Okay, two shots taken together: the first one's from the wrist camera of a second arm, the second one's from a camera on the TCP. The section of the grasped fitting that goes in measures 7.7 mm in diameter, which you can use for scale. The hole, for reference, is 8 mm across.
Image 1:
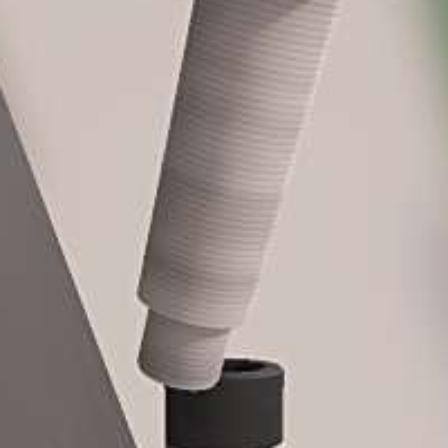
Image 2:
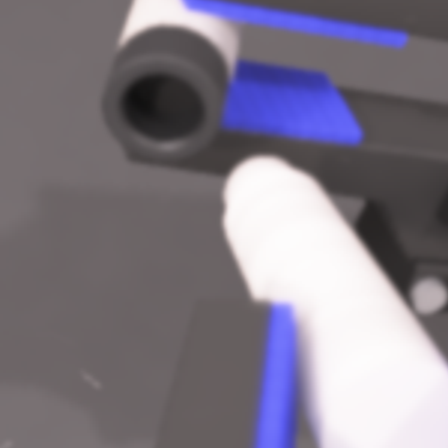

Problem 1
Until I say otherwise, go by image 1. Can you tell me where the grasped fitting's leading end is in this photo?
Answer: (177, 372)

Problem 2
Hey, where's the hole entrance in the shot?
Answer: (224, 366)

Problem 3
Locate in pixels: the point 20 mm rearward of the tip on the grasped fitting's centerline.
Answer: (228, 159)

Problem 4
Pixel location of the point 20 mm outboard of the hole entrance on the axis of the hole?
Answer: (224, 167)

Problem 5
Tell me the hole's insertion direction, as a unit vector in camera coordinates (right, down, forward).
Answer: [0.00, 0.99, 0.17]

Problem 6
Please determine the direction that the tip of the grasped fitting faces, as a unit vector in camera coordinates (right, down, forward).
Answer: [-0.23, 0.89, 0.39]

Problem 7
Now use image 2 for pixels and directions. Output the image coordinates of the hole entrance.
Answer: (162, 111)

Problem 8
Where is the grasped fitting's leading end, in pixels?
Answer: (261, 190)

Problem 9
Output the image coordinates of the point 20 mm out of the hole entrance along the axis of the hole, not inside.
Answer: (132, 220)

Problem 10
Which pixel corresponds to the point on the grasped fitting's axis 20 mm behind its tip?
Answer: (311, 278)

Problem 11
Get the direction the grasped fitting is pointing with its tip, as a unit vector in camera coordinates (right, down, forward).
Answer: [-0.28, -0.39, 0.88]

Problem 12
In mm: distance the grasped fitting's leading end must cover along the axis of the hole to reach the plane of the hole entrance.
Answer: 1.3 mm

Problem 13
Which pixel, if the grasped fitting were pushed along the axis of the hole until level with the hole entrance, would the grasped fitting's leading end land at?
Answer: (262, 184)

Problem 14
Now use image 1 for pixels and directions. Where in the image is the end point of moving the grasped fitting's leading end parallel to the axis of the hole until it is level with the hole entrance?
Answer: (177, 386)

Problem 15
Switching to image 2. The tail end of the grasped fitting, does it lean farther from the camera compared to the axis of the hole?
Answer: No

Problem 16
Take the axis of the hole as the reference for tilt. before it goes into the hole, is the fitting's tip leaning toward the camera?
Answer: no

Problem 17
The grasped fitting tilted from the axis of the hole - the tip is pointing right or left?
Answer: Left

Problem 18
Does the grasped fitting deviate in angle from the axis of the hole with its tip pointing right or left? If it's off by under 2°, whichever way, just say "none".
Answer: Left

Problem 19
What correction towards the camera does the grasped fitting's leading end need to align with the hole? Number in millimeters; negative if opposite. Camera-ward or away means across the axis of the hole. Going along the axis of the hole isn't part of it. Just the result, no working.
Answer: 6.1

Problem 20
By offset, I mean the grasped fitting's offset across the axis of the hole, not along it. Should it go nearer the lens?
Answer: Yes

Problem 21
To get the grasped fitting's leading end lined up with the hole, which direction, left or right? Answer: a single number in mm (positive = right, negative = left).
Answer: -11.4

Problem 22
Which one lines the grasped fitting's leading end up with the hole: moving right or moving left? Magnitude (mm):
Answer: 11.4 mm left
